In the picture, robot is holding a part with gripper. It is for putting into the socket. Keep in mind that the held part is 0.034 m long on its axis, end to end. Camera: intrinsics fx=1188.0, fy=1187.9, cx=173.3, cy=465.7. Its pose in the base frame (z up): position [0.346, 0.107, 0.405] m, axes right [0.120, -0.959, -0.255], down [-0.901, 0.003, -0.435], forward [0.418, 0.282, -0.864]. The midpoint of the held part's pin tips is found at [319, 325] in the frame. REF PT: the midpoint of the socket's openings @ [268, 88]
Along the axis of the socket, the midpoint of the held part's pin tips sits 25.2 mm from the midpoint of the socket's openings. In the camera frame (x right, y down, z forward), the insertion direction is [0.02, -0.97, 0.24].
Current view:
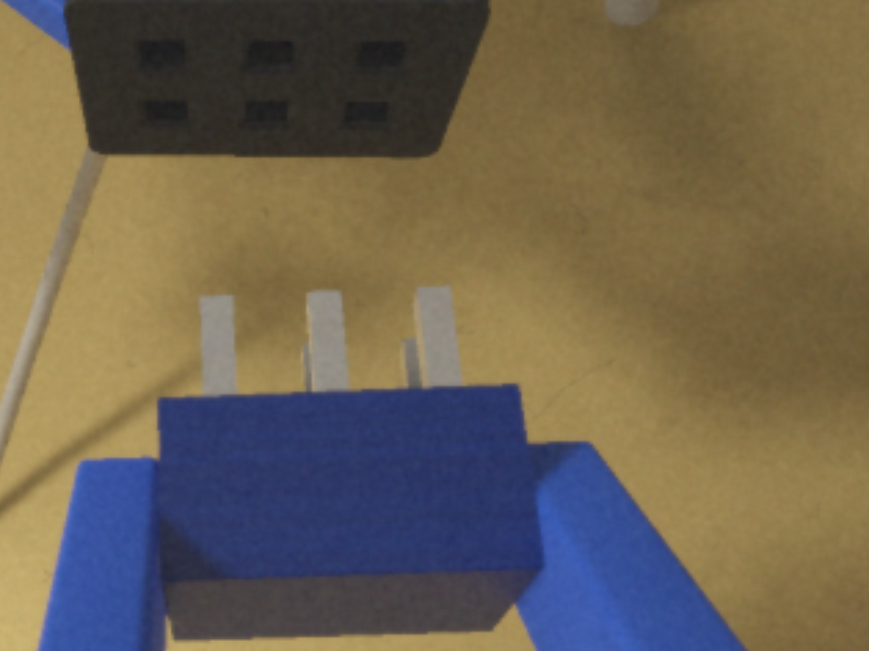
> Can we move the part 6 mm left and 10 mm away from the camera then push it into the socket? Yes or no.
No. That move goes the wrong way. Tilt the part's back end 3.4 deg left and 8.0 deg away from the camera, pivoting on its leading end. Shift the part 6 mm left and 10 mm towards the camera. Then slide it straight in.
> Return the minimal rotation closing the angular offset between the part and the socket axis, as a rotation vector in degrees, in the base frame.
[1, -7, -5]
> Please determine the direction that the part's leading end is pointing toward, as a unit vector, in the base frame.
[0.99, 0.12, 0.08]
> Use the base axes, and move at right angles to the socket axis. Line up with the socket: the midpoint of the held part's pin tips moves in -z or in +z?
+z
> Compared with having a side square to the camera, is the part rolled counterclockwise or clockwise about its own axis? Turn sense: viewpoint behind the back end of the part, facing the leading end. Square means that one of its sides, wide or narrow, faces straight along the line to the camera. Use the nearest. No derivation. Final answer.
clockwise
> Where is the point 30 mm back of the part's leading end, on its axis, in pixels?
[338, 571]
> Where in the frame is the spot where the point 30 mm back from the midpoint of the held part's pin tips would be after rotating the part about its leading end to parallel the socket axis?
[321, 580]
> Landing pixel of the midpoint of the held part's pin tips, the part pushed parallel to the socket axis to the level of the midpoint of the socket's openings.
[318, 130]
